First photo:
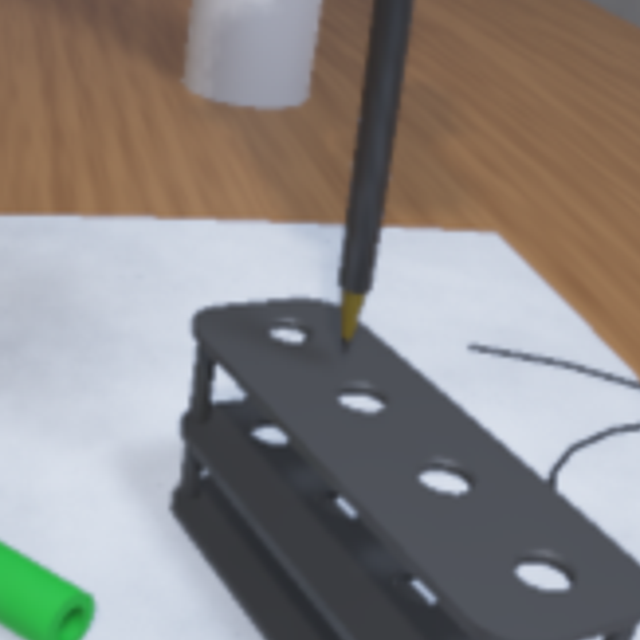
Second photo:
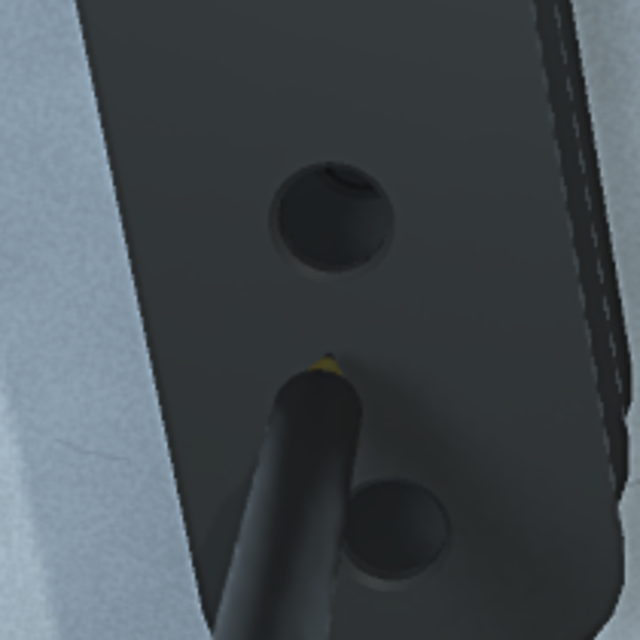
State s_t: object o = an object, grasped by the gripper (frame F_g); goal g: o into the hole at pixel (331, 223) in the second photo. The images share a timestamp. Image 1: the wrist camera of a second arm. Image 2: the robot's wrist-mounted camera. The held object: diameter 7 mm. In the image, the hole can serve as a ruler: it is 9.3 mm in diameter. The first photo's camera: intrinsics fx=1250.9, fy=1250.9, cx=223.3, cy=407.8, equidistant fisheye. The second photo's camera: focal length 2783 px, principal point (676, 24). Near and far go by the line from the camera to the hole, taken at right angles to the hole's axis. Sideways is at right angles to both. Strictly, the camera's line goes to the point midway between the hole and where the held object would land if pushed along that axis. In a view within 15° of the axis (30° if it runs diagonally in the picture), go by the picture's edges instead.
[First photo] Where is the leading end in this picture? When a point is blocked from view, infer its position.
(344, 353)
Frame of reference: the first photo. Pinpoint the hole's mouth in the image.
(362, 395)
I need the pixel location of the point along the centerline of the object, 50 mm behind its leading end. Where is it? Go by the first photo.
(379, 112)
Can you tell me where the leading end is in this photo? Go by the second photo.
(329, 356)
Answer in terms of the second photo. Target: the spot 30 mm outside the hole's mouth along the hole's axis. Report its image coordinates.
(282, 345)
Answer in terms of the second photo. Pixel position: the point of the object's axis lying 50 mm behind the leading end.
(283, 573)
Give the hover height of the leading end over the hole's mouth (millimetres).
4 mm
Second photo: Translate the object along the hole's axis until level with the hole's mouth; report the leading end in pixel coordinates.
(334, 342)
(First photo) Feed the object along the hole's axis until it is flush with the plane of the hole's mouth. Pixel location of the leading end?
(342, 368)
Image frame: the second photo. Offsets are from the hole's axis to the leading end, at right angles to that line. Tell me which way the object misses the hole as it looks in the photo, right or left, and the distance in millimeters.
Right, 4 millimeters
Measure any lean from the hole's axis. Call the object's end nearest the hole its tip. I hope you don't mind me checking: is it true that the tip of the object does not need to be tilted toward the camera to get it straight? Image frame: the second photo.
No
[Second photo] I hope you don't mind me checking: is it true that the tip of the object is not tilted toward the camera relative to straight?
Yes
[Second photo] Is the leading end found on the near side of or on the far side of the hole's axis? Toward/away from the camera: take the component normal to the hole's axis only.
far side
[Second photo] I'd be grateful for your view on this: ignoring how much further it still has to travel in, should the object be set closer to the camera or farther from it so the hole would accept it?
closer
